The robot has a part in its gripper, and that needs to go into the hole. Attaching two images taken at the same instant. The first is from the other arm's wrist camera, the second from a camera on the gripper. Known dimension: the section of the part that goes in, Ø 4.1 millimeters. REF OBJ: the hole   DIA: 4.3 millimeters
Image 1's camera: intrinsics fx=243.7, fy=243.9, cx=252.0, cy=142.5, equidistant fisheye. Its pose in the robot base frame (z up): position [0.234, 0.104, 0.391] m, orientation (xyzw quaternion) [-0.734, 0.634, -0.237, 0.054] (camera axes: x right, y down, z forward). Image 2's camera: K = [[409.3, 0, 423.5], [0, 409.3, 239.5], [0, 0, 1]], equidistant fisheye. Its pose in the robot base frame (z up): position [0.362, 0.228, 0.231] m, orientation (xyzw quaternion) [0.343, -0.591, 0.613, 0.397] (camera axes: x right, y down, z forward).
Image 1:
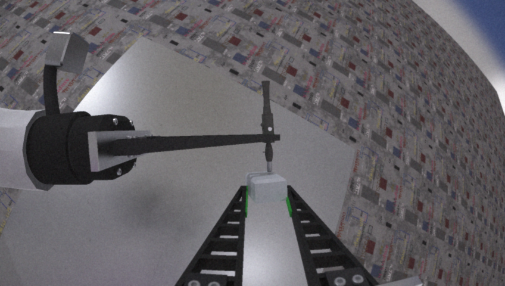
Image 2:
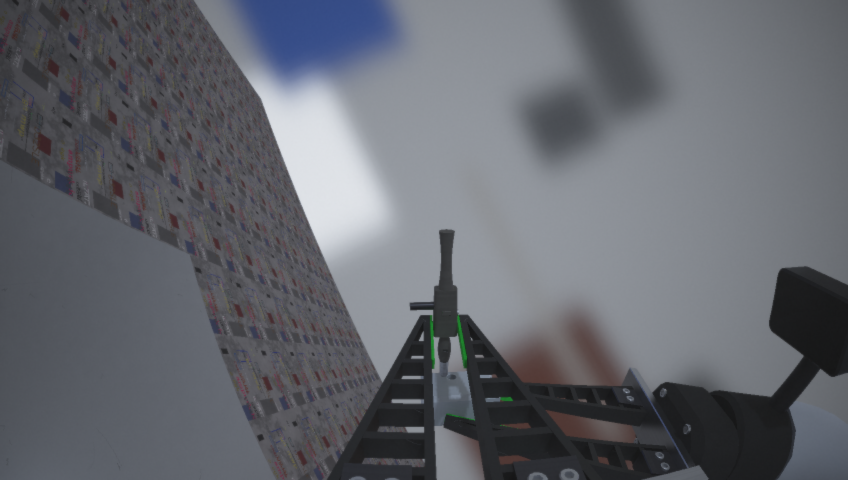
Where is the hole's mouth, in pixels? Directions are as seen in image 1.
[270, 173]
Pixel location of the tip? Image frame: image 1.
[269, 171]
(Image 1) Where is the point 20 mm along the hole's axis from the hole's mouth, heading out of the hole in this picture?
[269, 147]
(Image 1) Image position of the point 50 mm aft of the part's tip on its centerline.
[266, 106]
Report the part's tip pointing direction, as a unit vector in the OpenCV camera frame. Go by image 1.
[0.05, 1.00, 0.06]
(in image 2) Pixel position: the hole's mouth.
[451, 377]
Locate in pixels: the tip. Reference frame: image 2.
[443, 375]
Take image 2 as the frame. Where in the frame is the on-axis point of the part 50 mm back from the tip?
[446, 275]
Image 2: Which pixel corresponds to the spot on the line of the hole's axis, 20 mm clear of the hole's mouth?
[453, 340]
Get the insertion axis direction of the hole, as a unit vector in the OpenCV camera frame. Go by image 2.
[0.00, 0.97, 0.26]
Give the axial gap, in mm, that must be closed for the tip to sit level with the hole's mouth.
1 mm
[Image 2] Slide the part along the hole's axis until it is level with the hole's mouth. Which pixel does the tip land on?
[443, 376]
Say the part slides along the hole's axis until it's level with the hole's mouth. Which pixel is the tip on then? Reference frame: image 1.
[269, 172]
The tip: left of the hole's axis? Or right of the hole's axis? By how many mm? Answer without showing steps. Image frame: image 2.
Left, 4 mm
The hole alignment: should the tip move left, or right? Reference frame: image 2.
Right
